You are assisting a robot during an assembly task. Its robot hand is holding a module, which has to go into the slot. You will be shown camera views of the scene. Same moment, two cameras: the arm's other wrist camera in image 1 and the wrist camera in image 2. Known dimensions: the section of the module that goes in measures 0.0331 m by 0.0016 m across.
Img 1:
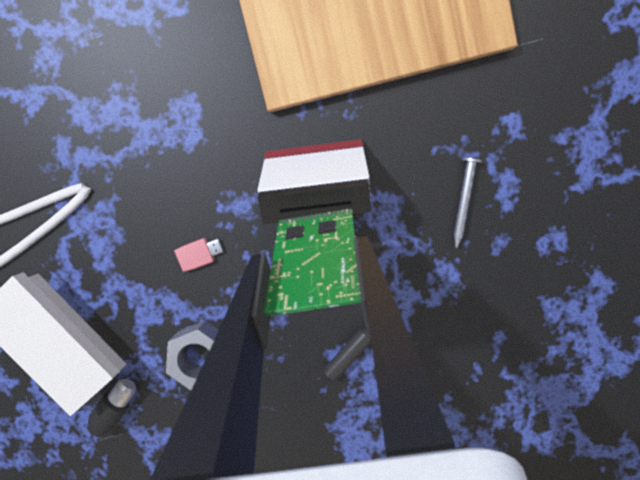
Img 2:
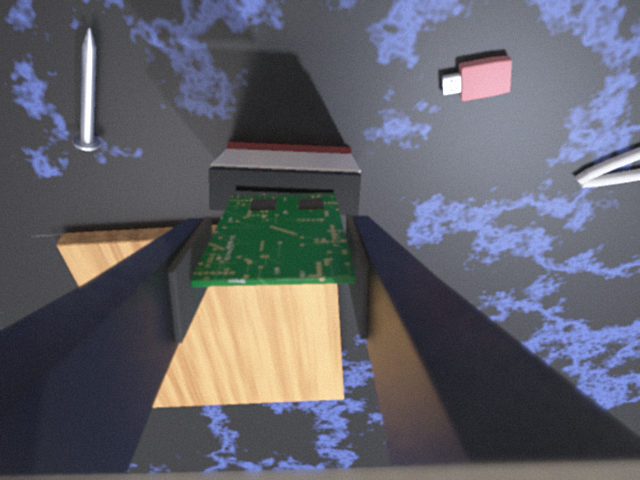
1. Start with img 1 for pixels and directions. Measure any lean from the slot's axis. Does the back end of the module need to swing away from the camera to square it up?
Yes

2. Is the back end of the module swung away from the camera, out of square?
No

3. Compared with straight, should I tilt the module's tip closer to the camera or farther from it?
Closer to the camera.

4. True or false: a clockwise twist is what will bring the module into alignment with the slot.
True
